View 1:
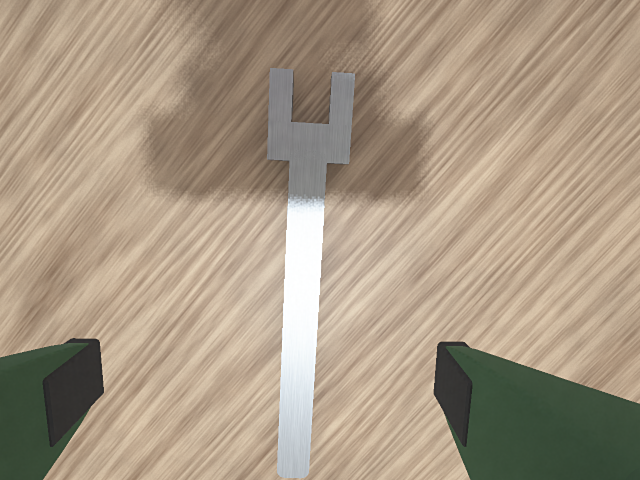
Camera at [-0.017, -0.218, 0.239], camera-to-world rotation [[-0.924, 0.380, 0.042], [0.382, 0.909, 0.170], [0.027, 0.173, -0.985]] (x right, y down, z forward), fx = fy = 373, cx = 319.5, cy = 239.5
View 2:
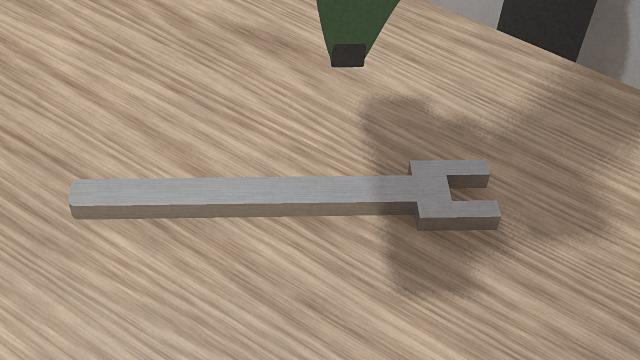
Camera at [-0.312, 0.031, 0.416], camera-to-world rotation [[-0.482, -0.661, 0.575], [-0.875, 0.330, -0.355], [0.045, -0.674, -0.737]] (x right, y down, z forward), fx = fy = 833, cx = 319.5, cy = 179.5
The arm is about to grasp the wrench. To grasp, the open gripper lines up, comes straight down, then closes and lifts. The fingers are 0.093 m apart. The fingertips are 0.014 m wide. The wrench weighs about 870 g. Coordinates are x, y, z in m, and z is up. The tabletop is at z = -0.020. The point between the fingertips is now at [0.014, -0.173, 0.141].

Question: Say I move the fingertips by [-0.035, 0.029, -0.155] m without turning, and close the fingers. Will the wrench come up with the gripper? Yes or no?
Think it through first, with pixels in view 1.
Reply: Open fingertips: [290, 269] and [422, 271]
Their height above the table: 0.006 m
Way in: a finger hits the wrench at [288, 282].
Answer: No

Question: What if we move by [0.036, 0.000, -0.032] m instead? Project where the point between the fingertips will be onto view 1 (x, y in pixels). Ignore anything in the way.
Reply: [189, 360]

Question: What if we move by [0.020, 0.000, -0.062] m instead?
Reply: [244, 313]

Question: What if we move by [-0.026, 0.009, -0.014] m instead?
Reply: [361, 340]

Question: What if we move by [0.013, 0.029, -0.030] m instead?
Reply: [277, 405]

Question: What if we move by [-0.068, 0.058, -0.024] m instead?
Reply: [513, 401]

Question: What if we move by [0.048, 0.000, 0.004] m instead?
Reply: [111, 437]

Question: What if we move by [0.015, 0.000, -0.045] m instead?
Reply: [248, 324]

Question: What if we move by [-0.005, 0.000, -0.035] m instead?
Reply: [294, 315]
